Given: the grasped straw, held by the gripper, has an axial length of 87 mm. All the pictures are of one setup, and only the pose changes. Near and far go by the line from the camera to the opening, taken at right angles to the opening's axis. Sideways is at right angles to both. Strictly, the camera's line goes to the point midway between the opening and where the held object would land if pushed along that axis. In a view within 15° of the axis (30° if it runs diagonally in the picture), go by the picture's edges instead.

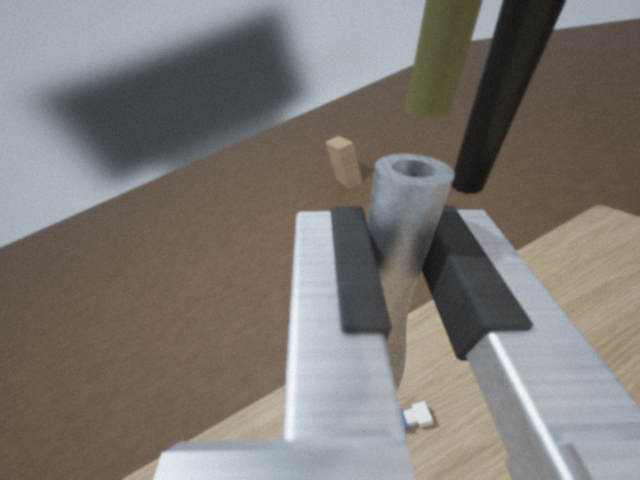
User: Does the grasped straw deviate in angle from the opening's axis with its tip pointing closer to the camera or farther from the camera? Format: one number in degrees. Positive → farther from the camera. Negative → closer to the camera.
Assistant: 0

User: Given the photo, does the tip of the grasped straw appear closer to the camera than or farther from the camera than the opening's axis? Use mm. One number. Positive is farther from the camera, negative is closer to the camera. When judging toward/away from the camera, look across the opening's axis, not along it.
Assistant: 0
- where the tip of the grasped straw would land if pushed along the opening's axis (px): [413, 168]

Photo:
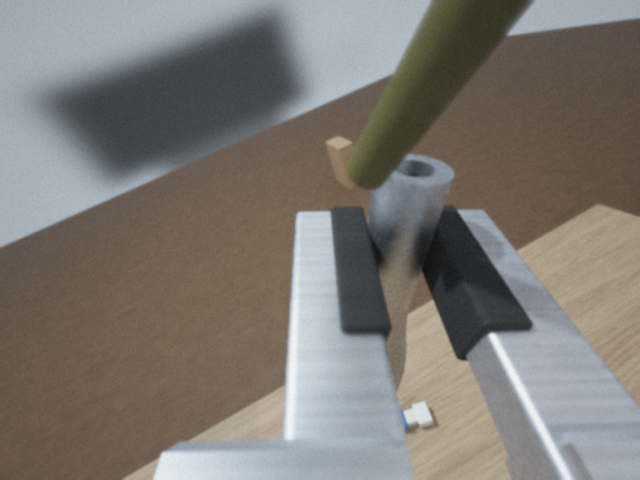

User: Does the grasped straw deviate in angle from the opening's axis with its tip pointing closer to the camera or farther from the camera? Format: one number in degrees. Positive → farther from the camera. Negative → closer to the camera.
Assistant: 25

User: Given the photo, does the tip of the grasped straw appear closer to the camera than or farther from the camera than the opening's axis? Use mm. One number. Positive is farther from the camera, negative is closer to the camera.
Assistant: -8
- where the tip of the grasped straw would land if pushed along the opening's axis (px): [365, 182]

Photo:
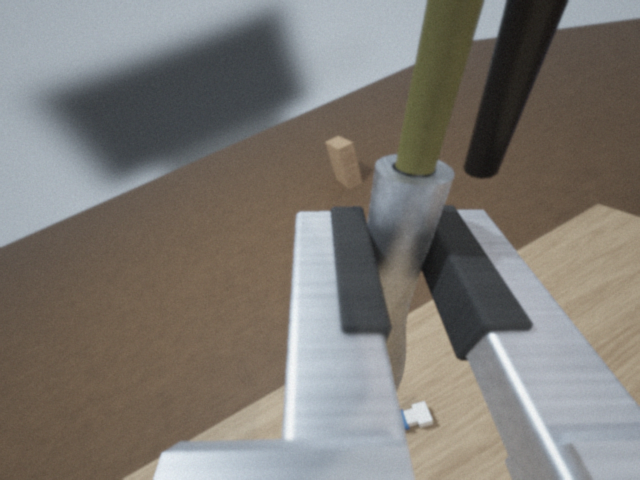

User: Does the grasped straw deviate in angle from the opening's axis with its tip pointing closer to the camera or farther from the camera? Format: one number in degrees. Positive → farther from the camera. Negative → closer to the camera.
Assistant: 0

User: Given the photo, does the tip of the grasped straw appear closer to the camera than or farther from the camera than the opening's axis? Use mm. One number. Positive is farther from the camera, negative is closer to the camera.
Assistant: 0
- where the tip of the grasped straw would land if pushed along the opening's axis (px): [414, 169]

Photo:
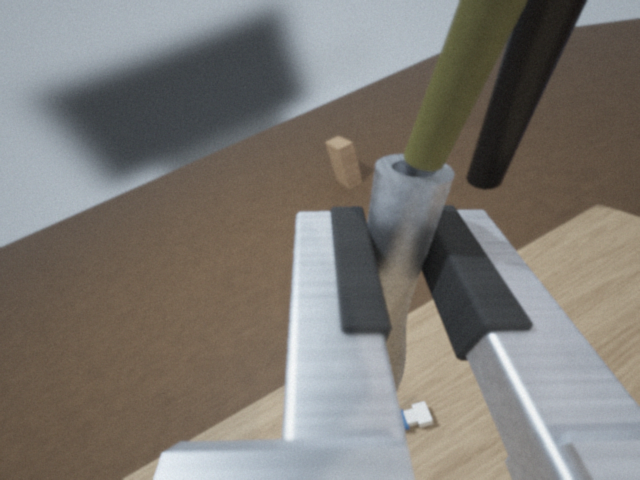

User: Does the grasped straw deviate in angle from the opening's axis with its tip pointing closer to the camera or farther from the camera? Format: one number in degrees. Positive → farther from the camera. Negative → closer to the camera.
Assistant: 7

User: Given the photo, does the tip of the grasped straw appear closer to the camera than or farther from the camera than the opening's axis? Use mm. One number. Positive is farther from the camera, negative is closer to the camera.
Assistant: -1
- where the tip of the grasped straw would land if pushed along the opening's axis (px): [420, 172]

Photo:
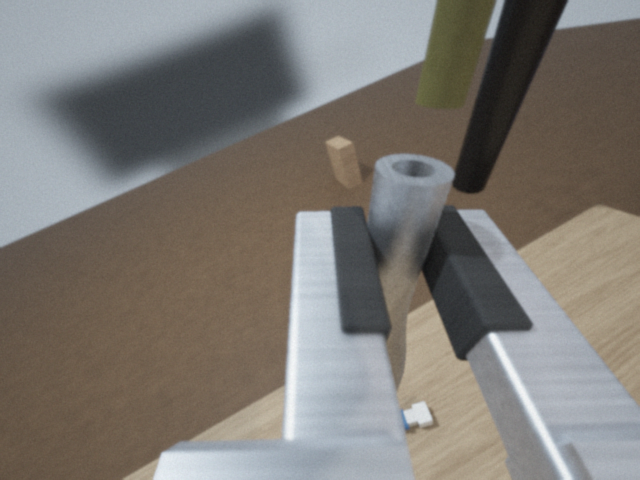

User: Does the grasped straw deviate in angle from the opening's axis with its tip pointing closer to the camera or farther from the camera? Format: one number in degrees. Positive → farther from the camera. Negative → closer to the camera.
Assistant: 0

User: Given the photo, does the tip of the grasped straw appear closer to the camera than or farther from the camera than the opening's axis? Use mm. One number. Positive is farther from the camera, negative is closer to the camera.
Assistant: -1
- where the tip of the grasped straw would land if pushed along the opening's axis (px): [421, 172]

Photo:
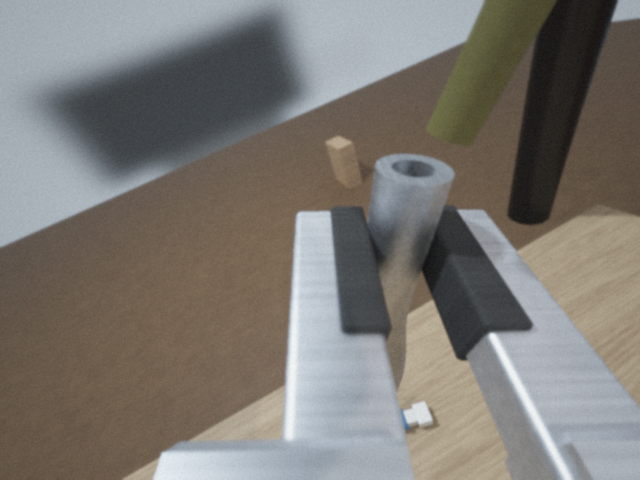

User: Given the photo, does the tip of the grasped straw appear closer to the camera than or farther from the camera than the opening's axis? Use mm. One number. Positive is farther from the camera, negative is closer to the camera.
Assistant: -4
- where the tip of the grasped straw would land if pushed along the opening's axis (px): [434, 181]

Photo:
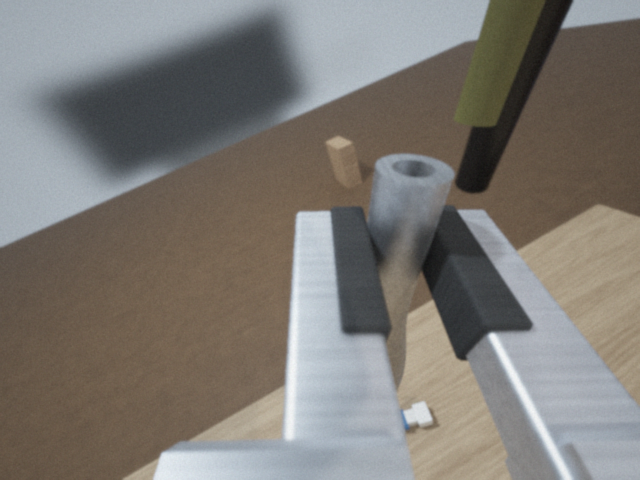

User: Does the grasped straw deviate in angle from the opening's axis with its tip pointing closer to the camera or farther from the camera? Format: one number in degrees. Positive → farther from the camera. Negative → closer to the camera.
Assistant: 0

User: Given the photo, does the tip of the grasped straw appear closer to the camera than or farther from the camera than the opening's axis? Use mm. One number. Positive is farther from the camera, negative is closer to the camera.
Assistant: 8
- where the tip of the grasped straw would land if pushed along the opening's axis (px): [461, 158]

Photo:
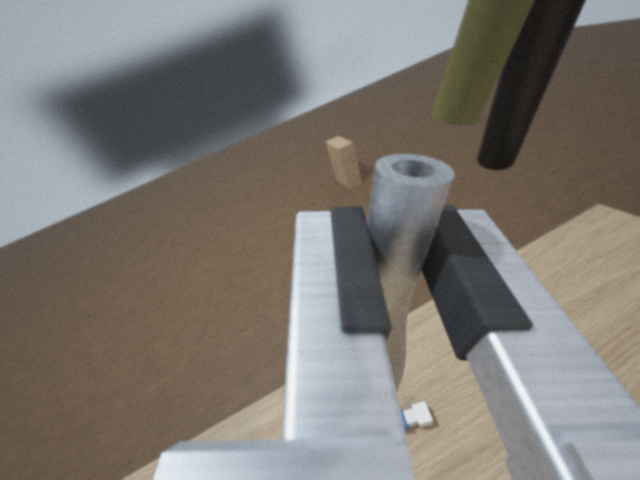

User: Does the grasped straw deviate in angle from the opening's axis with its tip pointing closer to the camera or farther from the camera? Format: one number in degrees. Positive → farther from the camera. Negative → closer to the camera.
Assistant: 9

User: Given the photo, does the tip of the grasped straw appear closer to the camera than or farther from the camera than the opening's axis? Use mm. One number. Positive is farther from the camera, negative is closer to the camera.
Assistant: 0
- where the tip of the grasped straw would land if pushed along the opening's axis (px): [437, 172]
